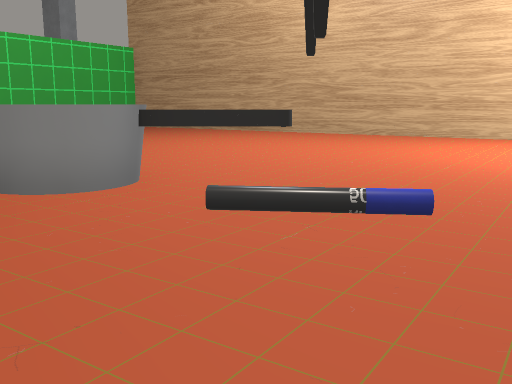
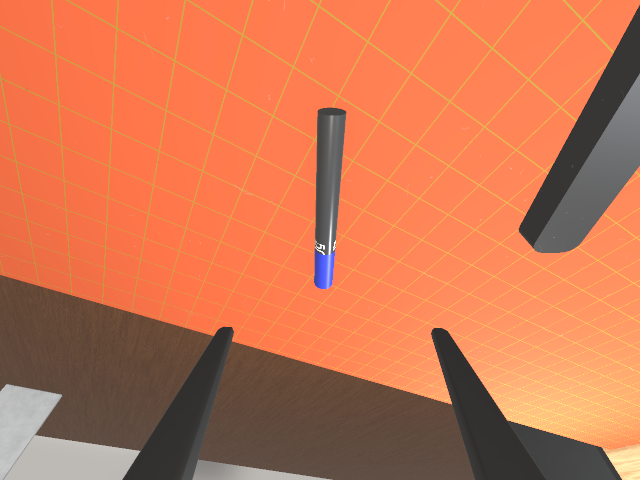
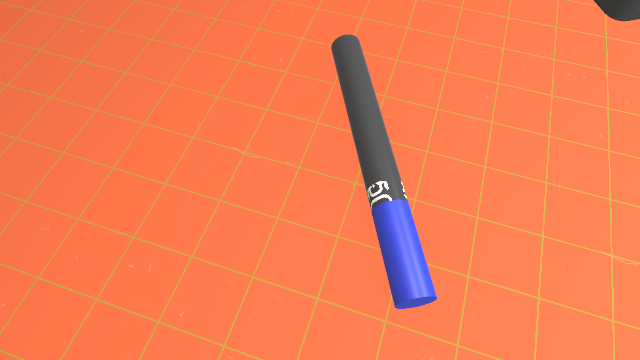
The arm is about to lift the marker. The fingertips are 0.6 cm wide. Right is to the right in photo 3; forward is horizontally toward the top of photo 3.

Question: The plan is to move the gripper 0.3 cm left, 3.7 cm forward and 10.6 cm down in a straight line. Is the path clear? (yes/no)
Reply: no
